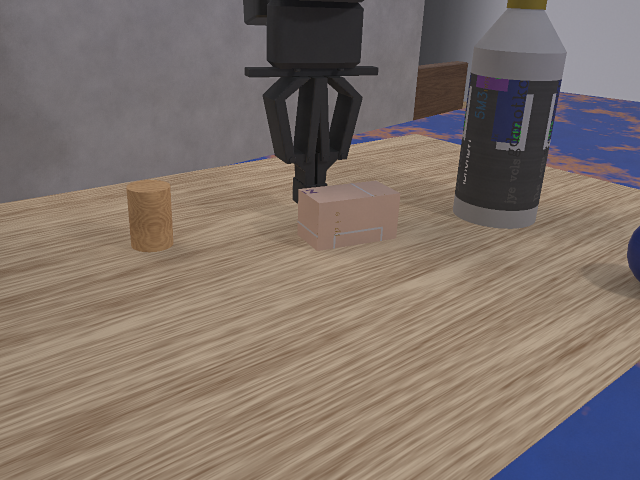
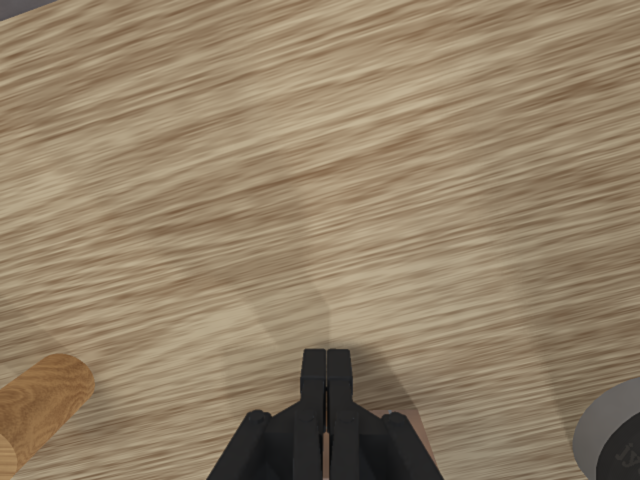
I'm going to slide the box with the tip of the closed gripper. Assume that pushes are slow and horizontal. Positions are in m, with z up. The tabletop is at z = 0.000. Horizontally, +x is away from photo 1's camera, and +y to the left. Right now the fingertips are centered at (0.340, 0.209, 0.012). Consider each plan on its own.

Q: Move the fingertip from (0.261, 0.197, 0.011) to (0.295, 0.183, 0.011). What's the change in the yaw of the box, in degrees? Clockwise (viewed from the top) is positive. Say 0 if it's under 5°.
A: 10

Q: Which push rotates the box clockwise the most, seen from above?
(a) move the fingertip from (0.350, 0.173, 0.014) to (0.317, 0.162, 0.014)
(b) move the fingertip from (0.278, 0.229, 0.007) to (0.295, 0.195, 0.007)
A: (a)

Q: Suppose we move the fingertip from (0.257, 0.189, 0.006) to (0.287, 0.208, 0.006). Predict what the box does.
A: It slides, and turns clockwise by about 35° (seen from above).
